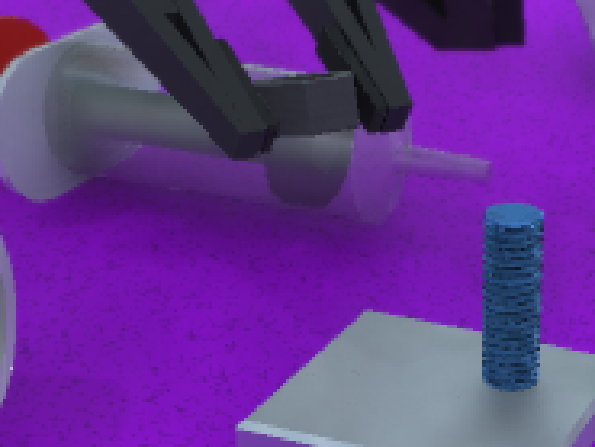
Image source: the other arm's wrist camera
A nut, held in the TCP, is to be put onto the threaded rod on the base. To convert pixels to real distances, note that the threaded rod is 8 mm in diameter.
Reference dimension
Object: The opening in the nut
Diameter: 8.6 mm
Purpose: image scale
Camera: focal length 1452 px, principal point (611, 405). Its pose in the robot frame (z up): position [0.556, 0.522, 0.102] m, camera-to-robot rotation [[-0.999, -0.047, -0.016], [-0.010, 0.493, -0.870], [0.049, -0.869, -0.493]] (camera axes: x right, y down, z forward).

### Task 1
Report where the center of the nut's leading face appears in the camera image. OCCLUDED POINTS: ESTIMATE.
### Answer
(311, 129)

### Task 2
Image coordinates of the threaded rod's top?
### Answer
(513, 213)

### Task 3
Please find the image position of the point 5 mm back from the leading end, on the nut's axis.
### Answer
(305, 91)

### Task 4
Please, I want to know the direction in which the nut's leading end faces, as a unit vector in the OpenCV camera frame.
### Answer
[0.08, 0.94, 0.32]

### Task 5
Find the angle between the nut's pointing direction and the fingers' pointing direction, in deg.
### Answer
46

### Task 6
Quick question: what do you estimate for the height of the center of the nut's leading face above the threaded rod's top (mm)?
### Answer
5.2

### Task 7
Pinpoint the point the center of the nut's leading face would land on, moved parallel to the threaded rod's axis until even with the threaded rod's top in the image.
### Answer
(313, 166)

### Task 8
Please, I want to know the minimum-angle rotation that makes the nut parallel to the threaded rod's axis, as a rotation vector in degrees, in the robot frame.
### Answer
[-11, -8, 0]

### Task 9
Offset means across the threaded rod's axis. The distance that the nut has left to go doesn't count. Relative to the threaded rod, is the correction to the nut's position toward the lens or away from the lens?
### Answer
Toward the lens

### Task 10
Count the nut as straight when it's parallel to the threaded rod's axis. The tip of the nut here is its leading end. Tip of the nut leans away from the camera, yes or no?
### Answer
No

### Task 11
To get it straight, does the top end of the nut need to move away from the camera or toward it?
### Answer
Toward

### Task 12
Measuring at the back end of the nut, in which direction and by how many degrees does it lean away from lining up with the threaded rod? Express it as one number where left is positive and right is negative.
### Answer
+6°

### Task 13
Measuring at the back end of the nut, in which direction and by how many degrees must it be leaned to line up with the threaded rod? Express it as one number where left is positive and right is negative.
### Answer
-6°

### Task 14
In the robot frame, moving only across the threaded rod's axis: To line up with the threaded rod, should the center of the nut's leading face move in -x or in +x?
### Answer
-x

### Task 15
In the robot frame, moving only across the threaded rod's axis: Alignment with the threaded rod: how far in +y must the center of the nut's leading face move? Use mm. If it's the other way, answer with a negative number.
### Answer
13.0

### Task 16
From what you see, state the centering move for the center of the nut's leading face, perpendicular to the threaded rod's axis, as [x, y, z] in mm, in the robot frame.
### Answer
[-28.1, 13.0, 0.0]
